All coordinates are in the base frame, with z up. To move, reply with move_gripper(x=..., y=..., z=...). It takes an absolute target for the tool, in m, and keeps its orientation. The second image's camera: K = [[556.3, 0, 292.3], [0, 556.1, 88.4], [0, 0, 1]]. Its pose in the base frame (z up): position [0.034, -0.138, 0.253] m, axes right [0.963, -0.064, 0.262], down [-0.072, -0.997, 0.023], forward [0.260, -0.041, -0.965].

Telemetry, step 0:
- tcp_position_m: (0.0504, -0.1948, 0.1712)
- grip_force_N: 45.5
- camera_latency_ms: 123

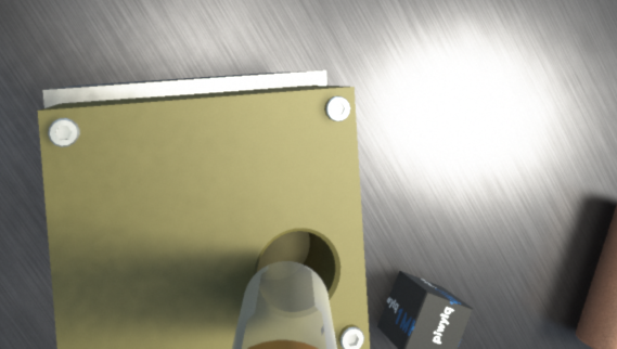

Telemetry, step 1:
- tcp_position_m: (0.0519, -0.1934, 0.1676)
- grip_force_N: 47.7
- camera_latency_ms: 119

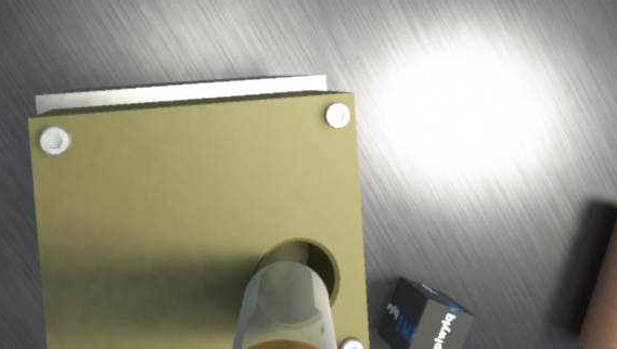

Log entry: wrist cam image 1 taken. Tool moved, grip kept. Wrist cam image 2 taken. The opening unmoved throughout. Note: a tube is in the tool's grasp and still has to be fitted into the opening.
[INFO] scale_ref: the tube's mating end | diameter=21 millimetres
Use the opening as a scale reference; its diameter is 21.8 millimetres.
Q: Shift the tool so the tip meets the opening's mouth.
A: move_gripper(x=0.0562, y=-0.1914, z=0.1623)
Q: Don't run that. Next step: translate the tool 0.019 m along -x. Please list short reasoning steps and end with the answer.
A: Now at (0.0519, -0.1934, 0.1676)
Move by (-0.0190, 0.0000, 0.0000)
x: 0.0519 - 0.0190 = 0.0329
y: -0.1934 + 0.0000 = -0.1934
z: 0.1676 + 0.0000 = 0.1676
Final answer: move_gripper(x=0.0329, y=-0.1934, z=0.1676)
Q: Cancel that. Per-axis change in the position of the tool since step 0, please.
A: (0.0015, 0.0014, -0.0036)
